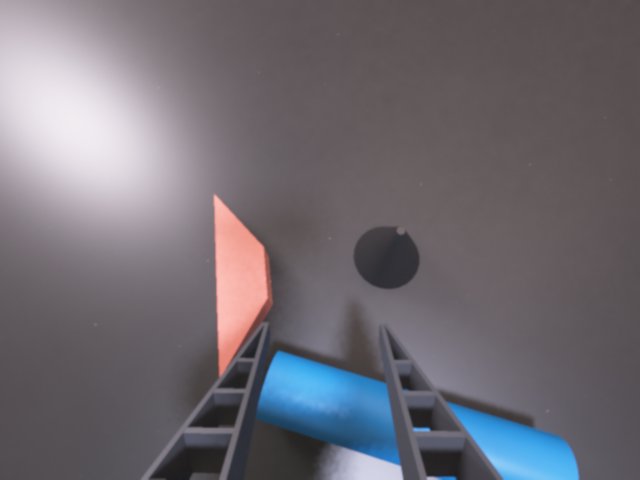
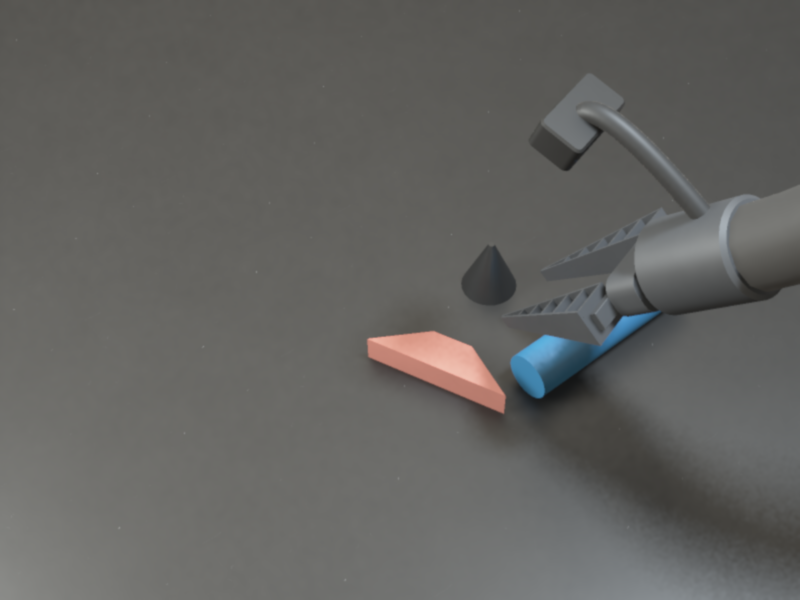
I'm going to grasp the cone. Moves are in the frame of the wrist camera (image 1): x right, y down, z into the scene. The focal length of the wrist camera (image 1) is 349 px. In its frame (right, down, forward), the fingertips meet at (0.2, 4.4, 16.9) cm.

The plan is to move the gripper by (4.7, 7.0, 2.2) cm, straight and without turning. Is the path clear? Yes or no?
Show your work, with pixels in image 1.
Path of the gripper's tip: (324, 331) to (410, 448)
Height above the table: 6.6 cm to 2.0 cm
After 4.6 cm, a finger hits the rod at (318, 402).
Answer: No

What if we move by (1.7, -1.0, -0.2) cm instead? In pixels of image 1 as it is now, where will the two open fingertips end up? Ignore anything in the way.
(304, 311) and (415, 312)

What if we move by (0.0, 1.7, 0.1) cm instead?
(270, 365) and (378, 366)

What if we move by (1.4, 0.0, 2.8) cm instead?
(302, 317) and (395, 318)

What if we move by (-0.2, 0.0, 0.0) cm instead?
(266, 331) and (375, 332)

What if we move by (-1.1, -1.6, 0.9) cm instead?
(251, 293) and (355, 294)

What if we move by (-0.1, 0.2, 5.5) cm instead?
(280, 311) and (363, 311)
